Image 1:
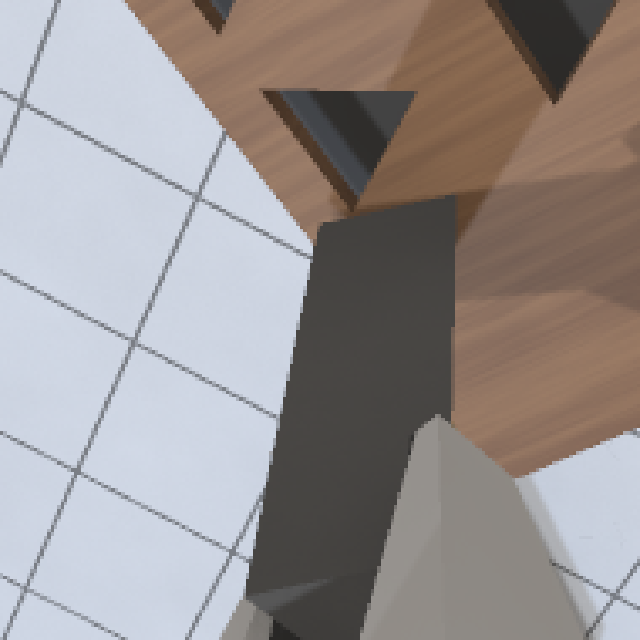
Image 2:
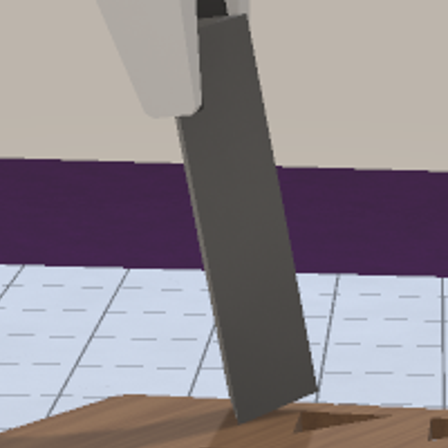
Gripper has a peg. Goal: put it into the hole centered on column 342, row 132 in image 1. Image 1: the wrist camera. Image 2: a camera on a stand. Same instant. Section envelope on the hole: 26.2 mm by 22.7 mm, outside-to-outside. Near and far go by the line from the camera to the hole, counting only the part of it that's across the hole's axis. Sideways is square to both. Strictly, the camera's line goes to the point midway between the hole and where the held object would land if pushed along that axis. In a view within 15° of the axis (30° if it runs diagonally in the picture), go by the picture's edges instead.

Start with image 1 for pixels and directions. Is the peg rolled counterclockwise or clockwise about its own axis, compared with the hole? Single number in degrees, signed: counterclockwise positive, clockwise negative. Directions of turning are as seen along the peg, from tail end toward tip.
11

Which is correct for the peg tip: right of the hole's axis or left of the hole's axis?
right

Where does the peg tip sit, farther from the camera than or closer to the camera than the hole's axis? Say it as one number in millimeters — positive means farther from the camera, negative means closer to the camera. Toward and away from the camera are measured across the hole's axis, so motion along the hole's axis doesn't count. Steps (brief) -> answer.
Image 1: tip at (398, 244), hole at (342, 132)
Image 2: tip at (262, 404), hole at (328, 420)
Let g be the gap along the axis, d the offset away from image 1's camera, and s the offset to the right in image 1
s ≈ 15.8 mm
In image 1 it looks 12.5 mm out along the axis: 0.5 g + 0.87 d - 0.06 s = 12.5
In image 2 it looks 4.9 mm out along the axis: 0.98 g + 0.19 d = 4.9
Solving: g = 2.3 mm, d = 14.2 mm
=> 14.2

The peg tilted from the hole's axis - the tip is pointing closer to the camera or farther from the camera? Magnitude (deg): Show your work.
If it were straight, the peg would be seen about 33° from end-on
It's seen about 27° from end-on
Its tail end leans 33 - 27 = 6° closer to the camera, so its tip points farther from the camera
=> 6° farther

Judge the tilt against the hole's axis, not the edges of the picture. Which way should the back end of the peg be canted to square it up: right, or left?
It should be canted left.

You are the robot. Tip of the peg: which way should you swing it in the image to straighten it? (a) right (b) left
a

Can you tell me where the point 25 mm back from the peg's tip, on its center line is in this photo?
(391, 318)

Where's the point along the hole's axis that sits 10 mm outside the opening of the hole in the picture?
(328, 160)

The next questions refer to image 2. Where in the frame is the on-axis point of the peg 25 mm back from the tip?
(243, 304)

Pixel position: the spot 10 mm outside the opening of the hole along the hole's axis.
(326, 377)

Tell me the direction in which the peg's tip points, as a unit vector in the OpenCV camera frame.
[0.17, 0.98, 0.13]

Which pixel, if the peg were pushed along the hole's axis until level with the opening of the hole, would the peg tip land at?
(262, 413)

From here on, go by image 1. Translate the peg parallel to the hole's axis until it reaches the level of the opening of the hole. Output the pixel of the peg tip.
(400, 237)
